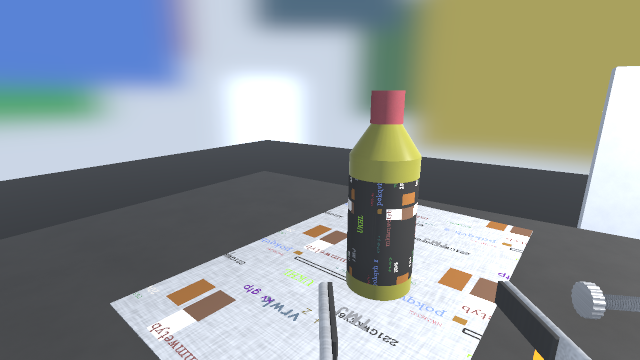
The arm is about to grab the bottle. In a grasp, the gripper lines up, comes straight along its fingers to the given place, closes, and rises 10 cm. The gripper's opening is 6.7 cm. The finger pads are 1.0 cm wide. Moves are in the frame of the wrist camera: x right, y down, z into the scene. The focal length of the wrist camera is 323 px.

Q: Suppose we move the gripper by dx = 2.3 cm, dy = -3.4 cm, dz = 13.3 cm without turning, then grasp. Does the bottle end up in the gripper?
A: No

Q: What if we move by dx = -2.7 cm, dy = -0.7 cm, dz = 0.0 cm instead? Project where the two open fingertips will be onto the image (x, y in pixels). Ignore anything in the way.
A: [265, 275] and [429, 274]

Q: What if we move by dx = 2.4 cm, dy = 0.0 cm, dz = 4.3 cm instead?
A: [373, 265] and [496, 264]
